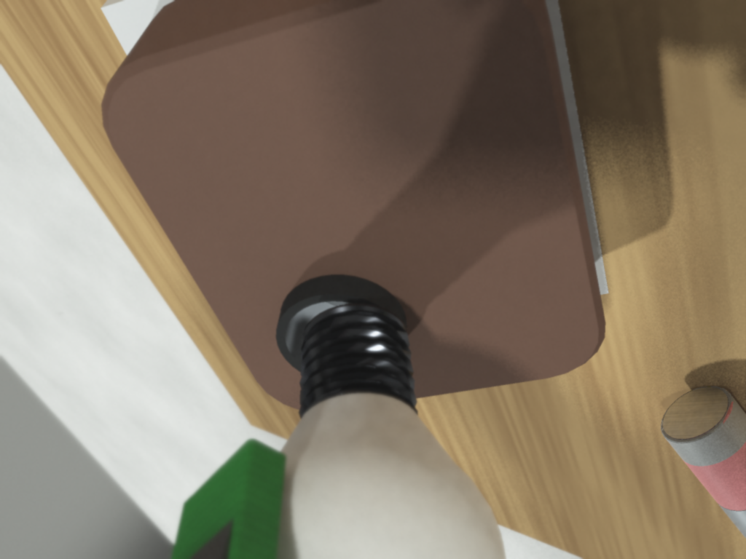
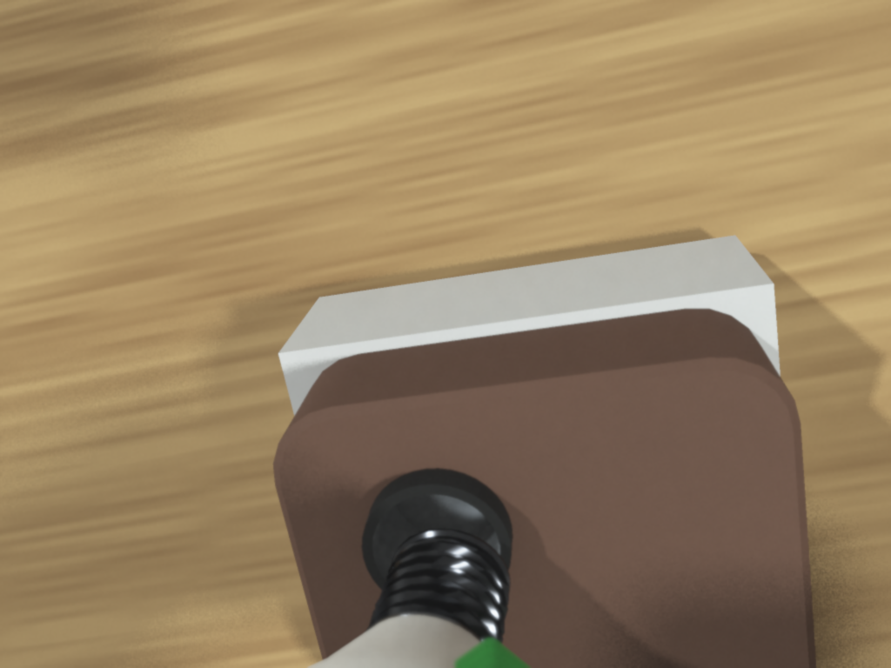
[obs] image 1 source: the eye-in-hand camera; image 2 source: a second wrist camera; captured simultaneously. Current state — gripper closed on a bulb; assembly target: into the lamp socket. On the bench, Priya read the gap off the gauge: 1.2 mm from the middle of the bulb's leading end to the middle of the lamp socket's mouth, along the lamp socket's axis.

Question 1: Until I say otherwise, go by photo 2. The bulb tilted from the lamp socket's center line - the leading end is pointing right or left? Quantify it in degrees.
Right, 4°

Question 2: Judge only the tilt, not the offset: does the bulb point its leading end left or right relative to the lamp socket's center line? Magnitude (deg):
Right, 4°

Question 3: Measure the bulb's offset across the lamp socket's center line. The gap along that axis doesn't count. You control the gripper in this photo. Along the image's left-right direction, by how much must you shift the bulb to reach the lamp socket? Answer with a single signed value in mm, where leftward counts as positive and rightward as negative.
+3 mm

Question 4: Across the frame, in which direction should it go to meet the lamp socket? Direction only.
left

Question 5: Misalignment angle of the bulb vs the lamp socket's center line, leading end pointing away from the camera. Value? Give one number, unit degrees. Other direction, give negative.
-7

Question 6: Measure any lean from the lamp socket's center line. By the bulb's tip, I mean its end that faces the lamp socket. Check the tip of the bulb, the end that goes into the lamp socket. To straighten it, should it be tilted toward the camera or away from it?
Away from it

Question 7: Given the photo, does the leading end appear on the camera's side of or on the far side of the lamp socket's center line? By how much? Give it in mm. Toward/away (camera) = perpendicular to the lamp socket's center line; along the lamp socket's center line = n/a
Far side, 2 mm

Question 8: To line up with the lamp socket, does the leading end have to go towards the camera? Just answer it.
Yes
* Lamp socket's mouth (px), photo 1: [340, 342]
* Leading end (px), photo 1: [354, 337]
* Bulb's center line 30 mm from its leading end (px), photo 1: [363, 515]
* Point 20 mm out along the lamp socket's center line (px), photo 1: [325, 445]
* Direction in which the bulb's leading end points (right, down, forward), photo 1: [-0.05, -0.71, 0.70]
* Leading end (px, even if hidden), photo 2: [451, 574]
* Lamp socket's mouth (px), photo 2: [436, 551]
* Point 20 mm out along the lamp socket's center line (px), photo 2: [417, 646]
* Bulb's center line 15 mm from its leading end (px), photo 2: [429, 656]
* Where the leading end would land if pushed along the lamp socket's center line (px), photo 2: [452, 569]
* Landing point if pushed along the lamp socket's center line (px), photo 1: [355, 331]

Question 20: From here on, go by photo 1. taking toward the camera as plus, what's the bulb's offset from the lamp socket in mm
+3 mm
